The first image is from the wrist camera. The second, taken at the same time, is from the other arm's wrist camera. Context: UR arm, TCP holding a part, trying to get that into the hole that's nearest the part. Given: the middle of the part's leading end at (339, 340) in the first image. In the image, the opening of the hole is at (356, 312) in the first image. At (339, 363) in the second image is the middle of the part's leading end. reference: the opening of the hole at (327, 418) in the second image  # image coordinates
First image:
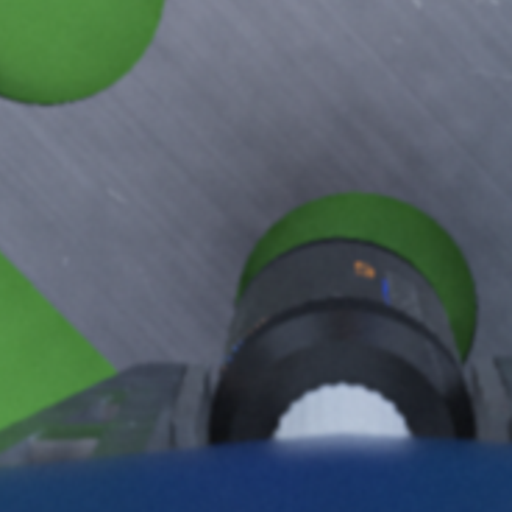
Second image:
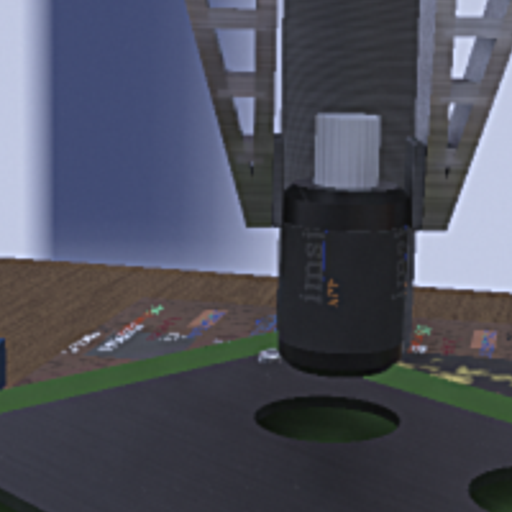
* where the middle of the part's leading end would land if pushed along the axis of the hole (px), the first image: (339, 314)
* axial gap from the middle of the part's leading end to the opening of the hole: 10.3 mm
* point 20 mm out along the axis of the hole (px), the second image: (331, 311)
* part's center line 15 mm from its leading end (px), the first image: (340, 385)
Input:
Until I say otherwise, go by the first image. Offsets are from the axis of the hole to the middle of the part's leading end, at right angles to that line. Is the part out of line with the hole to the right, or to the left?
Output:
left
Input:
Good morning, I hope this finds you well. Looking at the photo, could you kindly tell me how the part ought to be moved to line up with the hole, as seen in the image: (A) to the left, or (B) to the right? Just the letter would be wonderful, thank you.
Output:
B
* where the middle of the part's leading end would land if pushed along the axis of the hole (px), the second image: (337, 417)
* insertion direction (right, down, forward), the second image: [-0.03, 0.98, 0.17]
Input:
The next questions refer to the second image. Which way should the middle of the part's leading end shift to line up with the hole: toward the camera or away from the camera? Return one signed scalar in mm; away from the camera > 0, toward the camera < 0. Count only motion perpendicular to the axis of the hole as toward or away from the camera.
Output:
-0.4
